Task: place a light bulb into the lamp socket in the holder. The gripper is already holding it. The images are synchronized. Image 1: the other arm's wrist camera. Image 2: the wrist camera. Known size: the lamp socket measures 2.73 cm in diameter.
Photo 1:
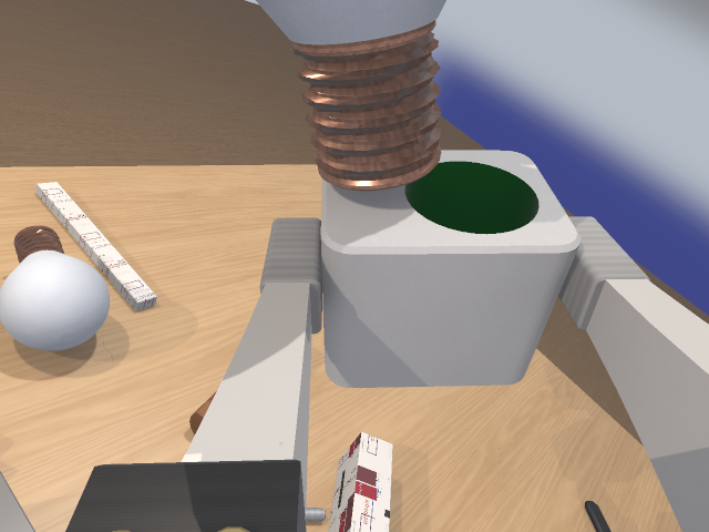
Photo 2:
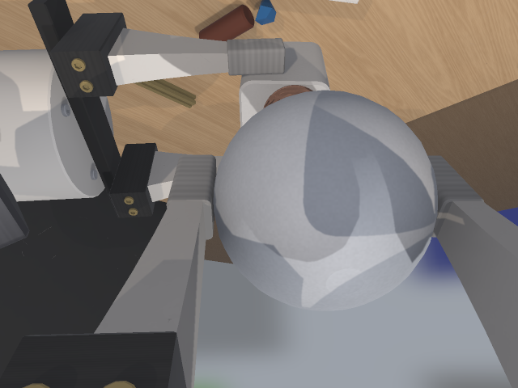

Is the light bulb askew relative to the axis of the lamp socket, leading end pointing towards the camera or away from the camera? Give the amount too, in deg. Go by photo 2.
away, 9 degrees
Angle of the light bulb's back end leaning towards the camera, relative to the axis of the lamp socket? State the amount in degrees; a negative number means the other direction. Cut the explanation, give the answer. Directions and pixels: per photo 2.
9
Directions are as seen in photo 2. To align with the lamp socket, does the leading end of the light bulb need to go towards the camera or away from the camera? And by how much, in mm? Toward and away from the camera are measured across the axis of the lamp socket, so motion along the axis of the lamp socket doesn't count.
away, 18.6 mm
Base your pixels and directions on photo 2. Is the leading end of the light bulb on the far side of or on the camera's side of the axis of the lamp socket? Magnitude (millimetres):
camera's side, 18.6 mm
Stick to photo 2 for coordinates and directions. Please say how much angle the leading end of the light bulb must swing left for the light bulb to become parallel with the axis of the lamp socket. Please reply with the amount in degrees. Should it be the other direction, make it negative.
-6
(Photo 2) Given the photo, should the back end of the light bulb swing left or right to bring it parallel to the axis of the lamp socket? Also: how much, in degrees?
left, 6 degrees
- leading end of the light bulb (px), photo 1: (378, 163)
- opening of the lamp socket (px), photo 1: (470, 193)
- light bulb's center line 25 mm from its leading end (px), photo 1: (363, 30)
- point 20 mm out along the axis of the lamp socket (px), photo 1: (490, 98)
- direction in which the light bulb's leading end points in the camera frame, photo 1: [0.14, 0.80, 0.59]
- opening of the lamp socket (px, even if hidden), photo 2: (280, 144)
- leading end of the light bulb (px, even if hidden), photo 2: (292, 114)
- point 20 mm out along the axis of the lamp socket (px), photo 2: (280, 173)
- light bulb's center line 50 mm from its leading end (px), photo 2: (313, 180)
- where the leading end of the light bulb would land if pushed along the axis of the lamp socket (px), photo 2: (292, 108)
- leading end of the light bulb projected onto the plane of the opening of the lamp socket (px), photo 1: (377, 183)
